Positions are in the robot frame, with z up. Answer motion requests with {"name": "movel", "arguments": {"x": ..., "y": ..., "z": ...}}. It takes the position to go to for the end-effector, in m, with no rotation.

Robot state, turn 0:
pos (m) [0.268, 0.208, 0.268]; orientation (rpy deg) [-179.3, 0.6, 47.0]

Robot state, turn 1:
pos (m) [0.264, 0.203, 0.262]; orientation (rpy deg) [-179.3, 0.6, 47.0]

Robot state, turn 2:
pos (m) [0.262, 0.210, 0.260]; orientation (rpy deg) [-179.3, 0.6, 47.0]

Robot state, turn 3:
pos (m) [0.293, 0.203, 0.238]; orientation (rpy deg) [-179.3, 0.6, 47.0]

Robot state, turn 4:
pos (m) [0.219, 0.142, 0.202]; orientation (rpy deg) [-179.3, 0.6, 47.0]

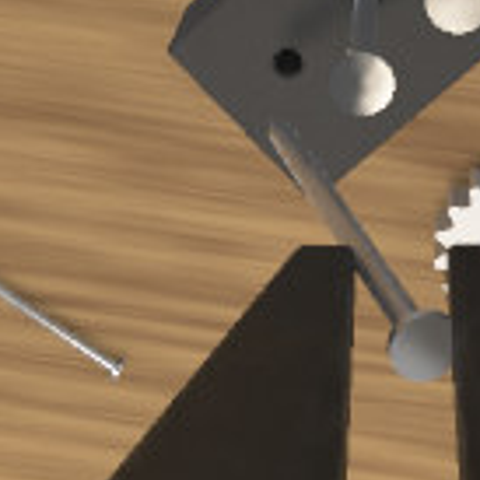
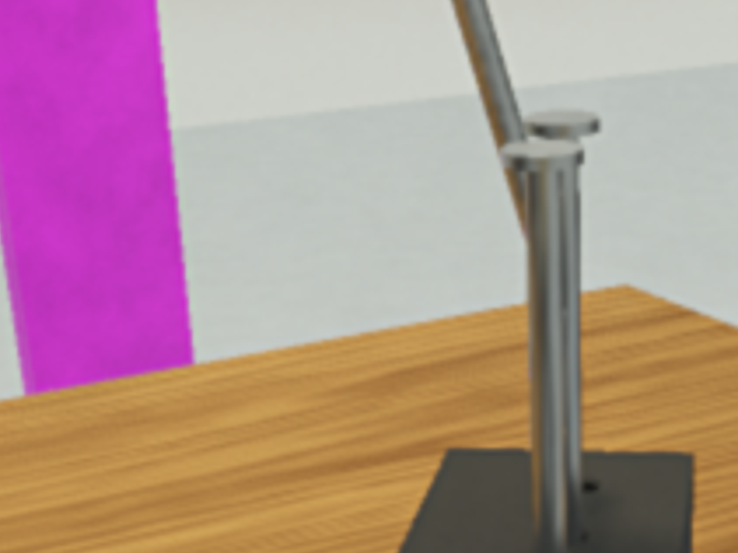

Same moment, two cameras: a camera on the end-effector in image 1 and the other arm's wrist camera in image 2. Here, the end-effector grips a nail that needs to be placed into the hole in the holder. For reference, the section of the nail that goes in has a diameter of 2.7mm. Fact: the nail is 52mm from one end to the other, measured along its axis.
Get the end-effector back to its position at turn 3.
{"name": "movel", "arguments": {"x": 0.293, "y": 0.203, "z": 0.238}}
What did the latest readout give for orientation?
[-179.3, 0.6, 47.0]
